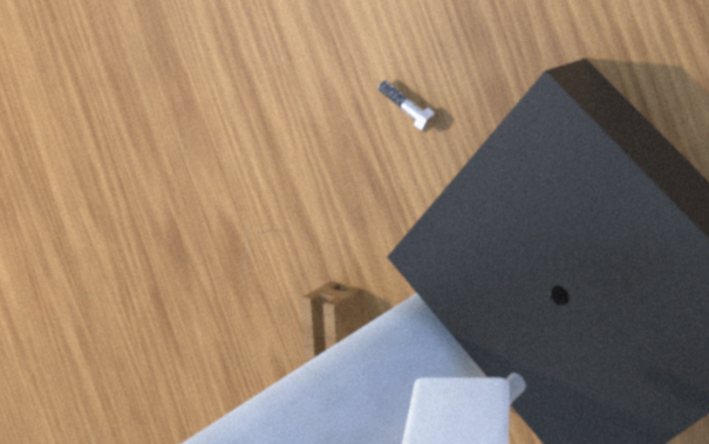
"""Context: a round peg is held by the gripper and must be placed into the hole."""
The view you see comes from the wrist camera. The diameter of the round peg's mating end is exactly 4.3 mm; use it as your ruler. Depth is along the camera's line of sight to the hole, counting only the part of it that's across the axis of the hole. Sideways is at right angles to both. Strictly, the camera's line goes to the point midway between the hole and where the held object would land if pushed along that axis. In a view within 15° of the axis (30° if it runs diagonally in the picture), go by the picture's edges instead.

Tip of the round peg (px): (518, 381)
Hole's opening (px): (559, 296)
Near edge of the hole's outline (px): (565, 290)
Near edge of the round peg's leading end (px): (522, 377)
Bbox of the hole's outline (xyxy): [549, 286, 568, 306]
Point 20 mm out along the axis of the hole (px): (521, 334)
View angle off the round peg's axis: 50 degrees
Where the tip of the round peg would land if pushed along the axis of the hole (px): (559, 334)
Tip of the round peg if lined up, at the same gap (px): (517, 338)
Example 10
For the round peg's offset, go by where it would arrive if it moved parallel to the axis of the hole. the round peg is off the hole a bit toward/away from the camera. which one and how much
away, 7.8 mm
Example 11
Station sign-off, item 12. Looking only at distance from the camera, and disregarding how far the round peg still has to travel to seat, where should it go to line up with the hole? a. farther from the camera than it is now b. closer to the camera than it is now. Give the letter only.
b
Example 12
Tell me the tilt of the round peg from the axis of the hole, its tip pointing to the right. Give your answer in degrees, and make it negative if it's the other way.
2
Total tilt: 9 degrees
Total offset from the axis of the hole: 10.0 mm
